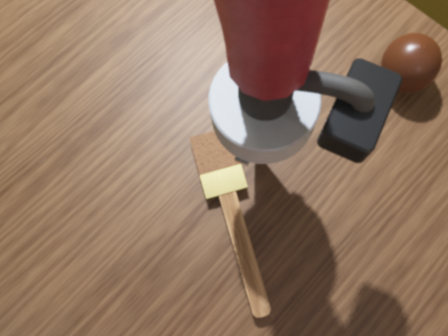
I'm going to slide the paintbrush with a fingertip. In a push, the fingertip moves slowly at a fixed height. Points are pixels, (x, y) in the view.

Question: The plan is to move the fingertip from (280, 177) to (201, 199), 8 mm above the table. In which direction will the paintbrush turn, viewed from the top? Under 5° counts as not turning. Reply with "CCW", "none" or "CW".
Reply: CCW
